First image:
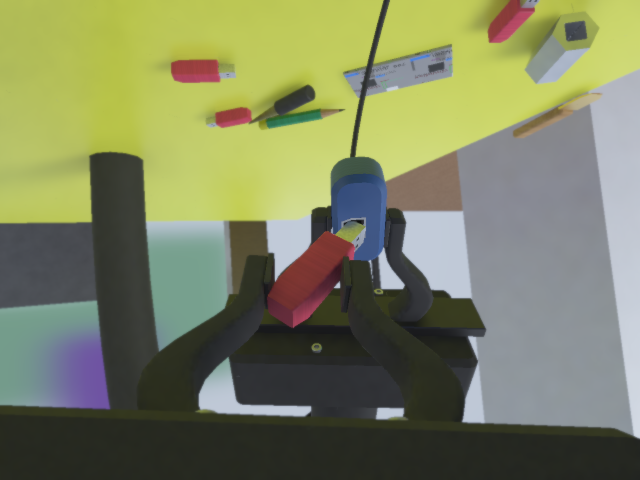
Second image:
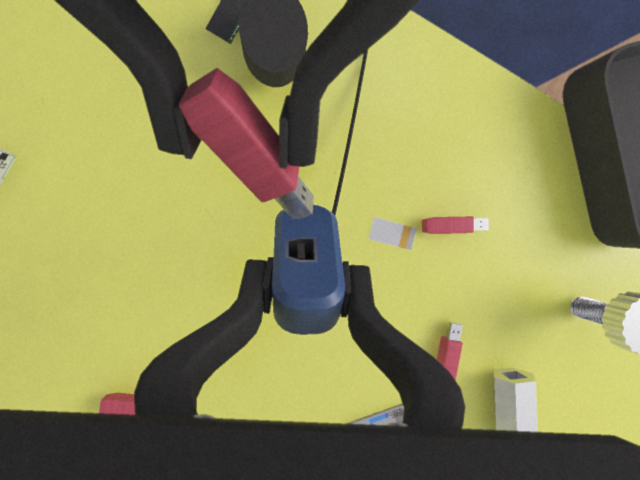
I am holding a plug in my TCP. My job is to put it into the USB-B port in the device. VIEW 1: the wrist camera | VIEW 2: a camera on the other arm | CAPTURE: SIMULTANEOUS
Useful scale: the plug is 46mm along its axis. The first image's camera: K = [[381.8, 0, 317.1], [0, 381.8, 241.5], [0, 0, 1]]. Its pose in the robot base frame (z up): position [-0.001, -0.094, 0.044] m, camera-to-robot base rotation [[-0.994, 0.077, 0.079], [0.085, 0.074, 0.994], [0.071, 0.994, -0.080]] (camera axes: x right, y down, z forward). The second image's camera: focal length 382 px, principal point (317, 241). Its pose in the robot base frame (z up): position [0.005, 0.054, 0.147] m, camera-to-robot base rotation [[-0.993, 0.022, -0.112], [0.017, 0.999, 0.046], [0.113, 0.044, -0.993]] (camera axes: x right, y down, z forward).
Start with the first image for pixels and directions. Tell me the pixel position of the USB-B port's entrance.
(353, 228)

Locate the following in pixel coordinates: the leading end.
(356, 230)

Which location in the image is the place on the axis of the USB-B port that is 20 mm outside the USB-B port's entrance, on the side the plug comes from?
(357, 261)

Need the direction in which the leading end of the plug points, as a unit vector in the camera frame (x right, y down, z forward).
[0.57, -0.56, 0.60]

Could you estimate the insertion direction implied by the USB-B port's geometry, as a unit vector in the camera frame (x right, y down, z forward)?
[0.01, -0.64, 0.77]

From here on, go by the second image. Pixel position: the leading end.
(303, 209)

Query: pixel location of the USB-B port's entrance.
(301, 249)

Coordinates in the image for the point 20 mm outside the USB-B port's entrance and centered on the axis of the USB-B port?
(303, 200)

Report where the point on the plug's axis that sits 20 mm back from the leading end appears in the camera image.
(264, 163)

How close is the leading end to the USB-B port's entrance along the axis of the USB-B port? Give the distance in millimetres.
10 mm

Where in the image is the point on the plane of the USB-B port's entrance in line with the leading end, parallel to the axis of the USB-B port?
(302, 232)

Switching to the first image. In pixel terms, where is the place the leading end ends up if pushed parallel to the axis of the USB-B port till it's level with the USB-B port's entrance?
(354, 213)

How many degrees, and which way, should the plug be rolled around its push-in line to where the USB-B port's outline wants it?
7° counterclockwise.

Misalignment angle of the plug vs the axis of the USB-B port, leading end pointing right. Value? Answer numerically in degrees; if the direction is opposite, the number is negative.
34

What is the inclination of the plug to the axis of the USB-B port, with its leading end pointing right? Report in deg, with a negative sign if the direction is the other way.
34

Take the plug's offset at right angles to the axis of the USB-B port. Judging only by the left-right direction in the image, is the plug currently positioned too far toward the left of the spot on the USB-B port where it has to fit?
No

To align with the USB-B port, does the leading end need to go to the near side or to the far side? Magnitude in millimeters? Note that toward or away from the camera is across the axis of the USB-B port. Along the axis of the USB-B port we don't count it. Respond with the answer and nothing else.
7 mm to the far side

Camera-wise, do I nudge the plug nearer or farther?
farther

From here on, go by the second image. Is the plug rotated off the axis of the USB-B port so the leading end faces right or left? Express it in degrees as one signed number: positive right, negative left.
34
